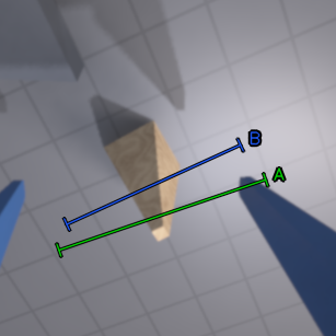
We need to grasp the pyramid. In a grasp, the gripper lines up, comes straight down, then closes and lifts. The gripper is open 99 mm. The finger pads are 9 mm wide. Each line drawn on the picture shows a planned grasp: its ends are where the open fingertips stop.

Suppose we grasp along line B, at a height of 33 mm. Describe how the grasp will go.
It's held firmly, and lifts cleanly.
